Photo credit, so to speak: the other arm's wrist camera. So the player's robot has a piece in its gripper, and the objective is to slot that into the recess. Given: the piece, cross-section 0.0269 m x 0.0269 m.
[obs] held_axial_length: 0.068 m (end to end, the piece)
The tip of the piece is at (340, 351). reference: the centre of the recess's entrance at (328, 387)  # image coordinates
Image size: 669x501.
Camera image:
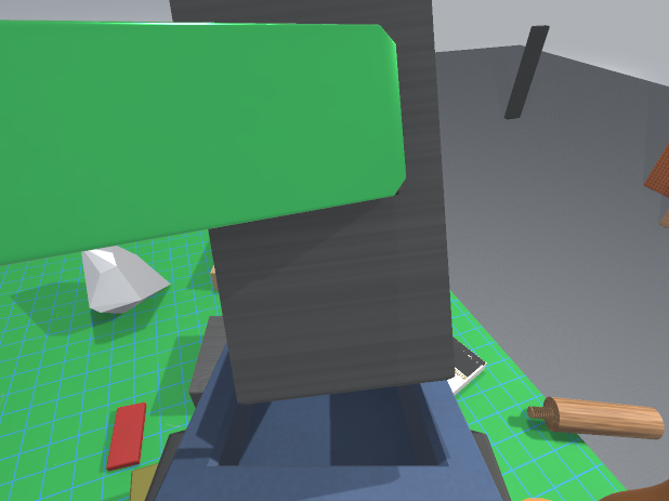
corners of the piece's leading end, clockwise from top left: (270, 332), (402, 316), (447, 380), (245, 404)
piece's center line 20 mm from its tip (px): (325, 225)
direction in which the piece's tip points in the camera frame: [0.11, 0.98, 0.17]
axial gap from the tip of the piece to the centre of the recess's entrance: 7.4 mm
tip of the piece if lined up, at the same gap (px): (328, 349)
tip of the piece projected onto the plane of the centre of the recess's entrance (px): (340, 389)
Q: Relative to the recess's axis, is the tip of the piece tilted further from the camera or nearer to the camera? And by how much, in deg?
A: 10° nearer
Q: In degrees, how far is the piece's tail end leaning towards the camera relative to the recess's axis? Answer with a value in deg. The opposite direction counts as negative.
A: -10
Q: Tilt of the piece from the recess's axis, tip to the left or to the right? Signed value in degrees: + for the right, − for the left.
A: 7
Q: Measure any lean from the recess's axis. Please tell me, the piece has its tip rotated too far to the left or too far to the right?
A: Too far to the right.
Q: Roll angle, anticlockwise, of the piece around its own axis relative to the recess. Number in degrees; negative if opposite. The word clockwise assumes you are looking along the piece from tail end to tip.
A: 2
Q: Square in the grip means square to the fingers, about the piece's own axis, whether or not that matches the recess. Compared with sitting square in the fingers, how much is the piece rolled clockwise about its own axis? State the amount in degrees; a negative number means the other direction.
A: -1
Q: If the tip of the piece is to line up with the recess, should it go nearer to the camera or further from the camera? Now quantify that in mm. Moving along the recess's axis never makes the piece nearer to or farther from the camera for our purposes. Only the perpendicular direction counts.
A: 0.5 mm further
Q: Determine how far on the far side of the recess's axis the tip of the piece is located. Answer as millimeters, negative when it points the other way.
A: -0.5
